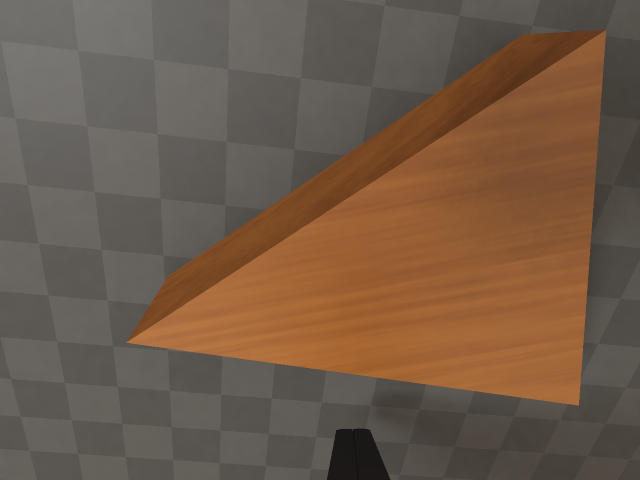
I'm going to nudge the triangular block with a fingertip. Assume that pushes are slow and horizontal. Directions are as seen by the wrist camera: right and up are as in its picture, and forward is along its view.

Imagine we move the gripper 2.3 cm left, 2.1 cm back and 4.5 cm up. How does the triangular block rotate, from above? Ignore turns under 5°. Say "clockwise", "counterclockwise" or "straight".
clockwise
